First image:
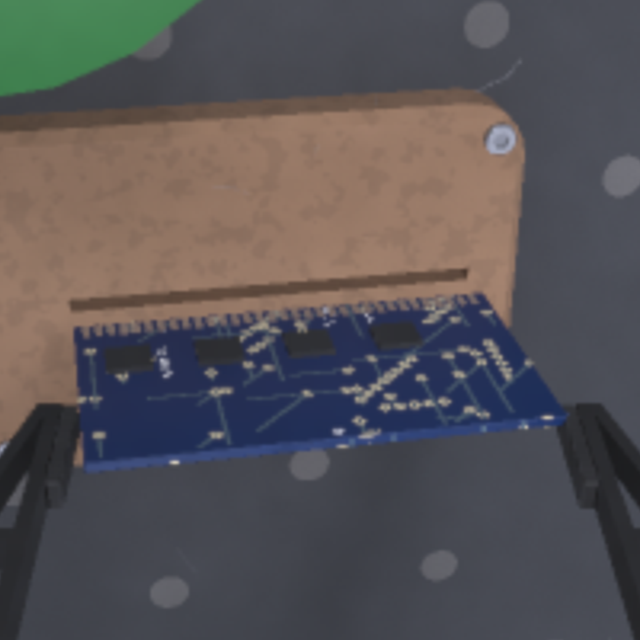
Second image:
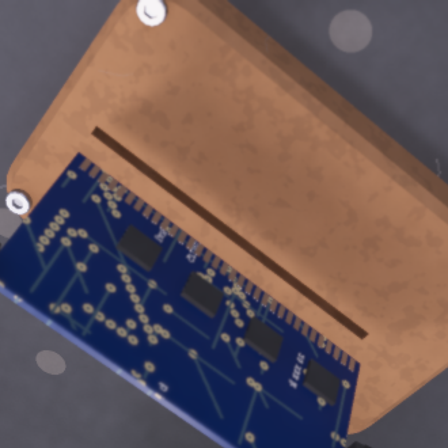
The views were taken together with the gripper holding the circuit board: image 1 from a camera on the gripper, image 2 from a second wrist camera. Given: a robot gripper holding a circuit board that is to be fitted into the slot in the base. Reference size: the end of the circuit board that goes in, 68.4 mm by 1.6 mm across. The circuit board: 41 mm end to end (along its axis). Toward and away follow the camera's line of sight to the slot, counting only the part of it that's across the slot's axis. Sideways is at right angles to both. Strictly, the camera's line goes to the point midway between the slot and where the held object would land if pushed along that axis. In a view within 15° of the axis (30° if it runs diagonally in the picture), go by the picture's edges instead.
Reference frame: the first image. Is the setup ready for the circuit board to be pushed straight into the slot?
Yes. It's lined up and straight, so guide it straight in.
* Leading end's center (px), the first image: [282, 313]
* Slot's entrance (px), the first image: [273, 289]
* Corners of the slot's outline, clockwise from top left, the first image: [72, 299], [464, 268], [463, 280], [74, 312]
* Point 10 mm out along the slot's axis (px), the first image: [283, 315]
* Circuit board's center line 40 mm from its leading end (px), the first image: [331, 442]
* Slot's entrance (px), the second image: [235, 237]
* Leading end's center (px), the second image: [223, 264]
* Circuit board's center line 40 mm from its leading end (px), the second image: [165, 400]
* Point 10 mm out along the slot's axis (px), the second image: [223, 264]
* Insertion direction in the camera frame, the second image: [0.20, -0.59, 0.78]
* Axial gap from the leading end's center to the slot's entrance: 9.5 mm
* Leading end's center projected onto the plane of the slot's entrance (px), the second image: [234, 238]
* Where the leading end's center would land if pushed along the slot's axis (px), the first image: [273, 288]

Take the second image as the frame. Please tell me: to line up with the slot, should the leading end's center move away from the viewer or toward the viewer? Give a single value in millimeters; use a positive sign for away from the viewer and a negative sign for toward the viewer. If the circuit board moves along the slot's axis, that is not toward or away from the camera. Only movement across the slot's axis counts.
-0.2
